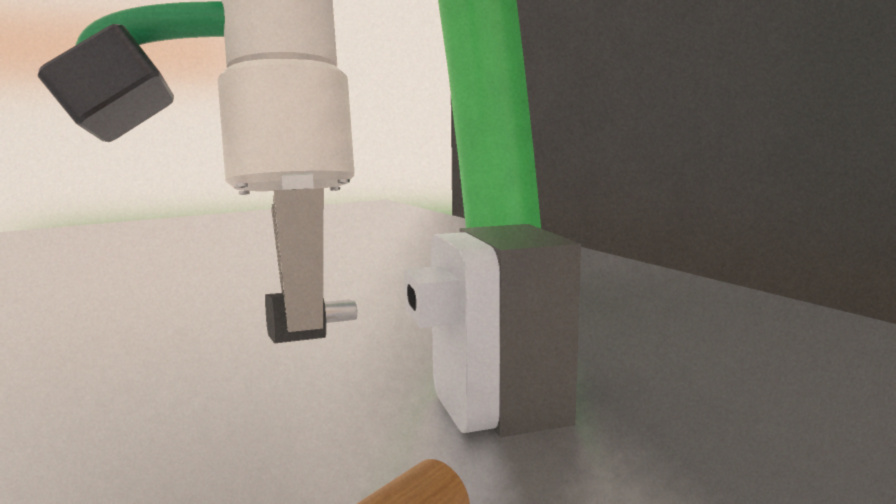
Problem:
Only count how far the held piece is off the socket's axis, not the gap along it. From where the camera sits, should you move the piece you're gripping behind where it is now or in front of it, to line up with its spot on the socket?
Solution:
Behind
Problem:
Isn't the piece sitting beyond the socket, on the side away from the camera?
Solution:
No
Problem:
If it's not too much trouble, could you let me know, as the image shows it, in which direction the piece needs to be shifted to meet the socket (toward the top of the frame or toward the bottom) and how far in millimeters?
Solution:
Toward the top of the frame, 3.0 mm
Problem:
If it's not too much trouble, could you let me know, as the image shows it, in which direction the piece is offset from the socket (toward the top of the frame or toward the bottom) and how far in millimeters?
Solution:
Toward the bottom of the frame, 3.0 mm
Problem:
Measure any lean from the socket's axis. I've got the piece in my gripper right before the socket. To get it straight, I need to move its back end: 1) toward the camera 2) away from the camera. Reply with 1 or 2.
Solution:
2
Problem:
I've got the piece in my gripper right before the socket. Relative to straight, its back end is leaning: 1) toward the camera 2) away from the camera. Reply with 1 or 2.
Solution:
1
